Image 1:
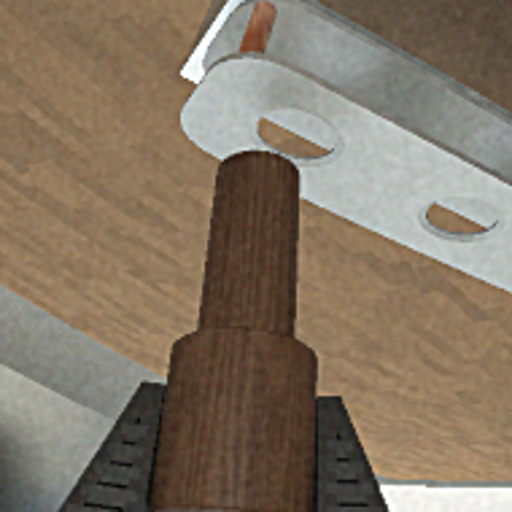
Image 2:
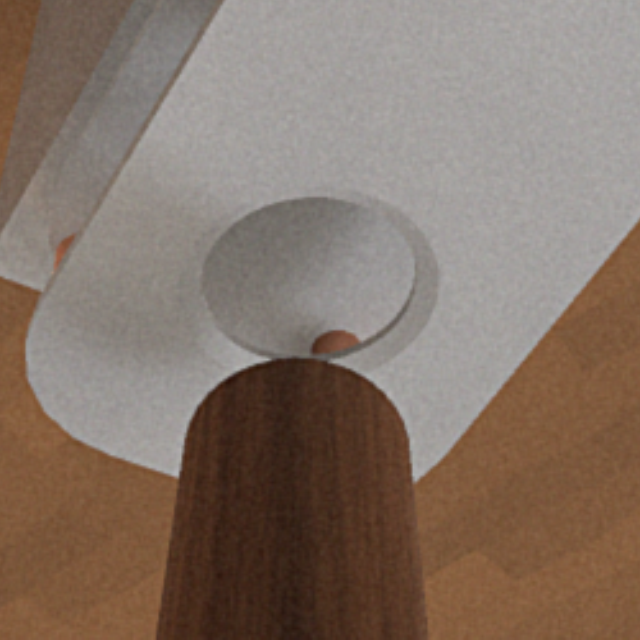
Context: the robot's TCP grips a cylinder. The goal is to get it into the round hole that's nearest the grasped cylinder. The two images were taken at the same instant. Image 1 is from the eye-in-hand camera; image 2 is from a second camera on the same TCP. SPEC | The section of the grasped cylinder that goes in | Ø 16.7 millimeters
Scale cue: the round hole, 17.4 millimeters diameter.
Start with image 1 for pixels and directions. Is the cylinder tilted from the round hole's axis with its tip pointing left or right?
Left
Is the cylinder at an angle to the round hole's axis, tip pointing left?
Yes
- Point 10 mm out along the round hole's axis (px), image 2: (318, 385)
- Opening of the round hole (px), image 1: (295, 138)
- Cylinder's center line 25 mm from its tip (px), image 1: (249, 287)
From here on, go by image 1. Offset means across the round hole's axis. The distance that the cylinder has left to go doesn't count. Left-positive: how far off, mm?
5.3 mm
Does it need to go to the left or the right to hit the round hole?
right
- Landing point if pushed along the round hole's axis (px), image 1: (271, 130)
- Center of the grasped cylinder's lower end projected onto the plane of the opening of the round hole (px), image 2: (289, 339)
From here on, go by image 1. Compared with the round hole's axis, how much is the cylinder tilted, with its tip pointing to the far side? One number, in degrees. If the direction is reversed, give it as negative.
6
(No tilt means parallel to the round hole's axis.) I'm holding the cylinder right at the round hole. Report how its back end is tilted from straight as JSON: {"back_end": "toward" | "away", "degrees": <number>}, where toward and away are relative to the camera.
{"back_end": "toward", "degrees": 6}
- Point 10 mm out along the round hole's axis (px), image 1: (285, 177)
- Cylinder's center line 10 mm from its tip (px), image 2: (294, 554)
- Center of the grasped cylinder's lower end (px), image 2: (296, 455)
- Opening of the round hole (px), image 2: (309, 290)
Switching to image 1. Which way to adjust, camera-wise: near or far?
Far.
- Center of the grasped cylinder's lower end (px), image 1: (258, 176)
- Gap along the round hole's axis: 11.8 mm
